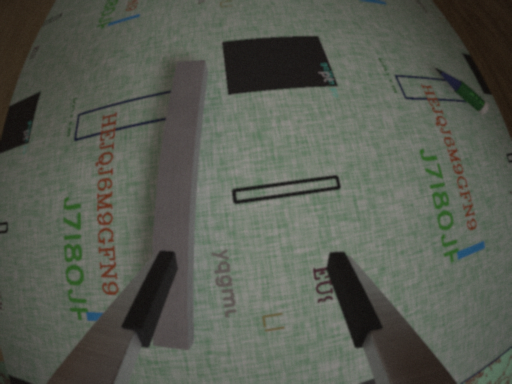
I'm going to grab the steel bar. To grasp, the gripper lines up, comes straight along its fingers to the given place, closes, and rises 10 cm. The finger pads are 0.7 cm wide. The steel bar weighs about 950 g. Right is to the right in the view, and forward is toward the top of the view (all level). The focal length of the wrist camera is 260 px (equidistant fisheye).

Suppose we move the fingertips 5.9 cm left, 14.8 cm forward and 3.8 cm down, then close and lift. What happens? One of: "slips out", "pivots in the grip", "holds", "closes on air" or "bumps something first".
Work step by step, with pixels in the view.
Open fingertips: (140, 58) and (216, 51)
Their height above the table: 5.3 cm
Way in: clear.
Between the pads: nothing. They close 4.0 cm short of it.
Answer: closes on air

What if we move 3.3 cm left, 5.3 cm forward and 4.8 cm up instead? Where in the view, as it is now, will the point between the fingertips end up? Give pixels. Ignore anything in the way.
(142, 77)

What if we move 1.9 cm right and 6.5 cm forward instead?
(292, 117)

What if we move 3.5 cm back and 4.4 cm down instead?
(252, 320)

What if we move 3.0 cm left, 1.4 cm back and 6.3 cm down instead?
(205, 279)
